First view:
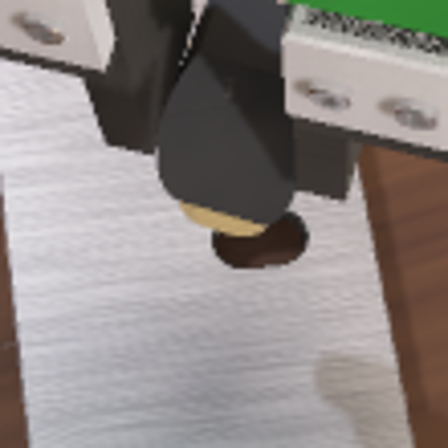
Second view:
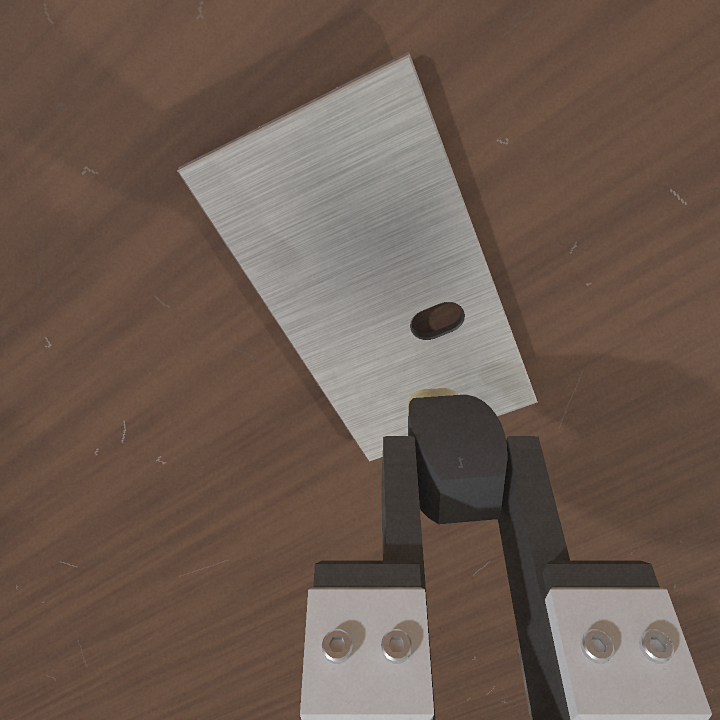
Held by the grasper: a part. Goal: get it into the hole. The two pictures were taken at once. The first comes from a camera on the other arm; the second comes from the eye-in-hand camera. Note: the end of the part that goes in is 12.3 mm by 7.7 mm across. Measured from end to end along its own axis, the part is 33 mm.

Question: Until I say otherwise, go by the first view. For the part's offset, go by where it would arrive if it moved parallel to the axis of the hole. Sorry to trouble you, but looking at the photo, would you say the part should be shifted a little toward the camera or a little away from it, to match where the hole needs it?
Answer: away
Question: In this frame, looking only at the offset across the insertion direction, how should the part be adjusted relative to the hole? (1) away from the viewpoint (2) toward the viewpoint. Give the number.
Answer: 1
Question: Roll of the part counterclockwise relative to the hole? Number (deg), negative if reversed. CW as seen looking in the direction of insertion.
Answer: -24
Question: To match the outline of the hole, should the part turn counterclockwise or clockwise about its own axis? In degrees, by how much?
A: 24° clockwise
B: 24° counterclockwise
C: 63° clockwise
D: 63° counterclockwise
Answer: B
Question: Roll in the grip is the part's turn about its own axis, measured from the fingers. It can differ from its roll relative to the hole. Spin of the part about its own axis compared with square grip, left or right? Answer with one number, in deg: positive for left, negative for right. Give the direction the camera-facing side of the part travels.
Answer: -1
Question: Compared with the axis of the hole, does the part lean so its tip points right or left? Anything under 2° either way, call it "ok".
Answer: left
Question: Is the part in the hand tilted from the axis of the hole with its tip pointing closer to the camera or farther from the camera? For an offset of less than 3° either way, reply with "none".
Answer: closer
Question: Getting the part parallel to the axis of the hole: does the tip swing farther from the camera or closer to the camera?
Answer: farther
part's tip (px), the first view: (224, 208)
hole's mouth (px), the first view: (260, 238)
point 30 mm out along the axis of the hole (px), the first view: (271, 129)
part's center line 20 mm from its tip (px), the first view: (245, 108)
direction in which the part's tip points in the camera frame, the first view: [-0.11, 0.48, 0.87]
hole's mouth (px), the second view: (437, 321)
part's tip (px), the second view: (433, 402)
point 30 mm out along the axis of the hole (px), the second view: (458, 400)
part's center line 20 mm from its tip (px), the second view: (453, 455)
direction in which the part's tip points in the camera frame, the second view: [-0.10, -0.46, 0.88]
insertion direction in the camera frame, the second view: [-0.05, -0.60, 0.80]
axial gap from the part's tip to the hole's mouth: 21.4 mm
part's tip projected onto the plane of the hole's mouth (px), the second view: (421, 347)
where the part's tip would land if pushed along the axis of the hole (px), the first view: (220, 279)
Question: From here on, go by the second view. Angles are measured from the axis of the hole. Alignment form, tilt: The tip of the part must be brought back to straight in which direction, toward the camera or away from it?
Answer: The tip must be brought back 8° toward the camera.
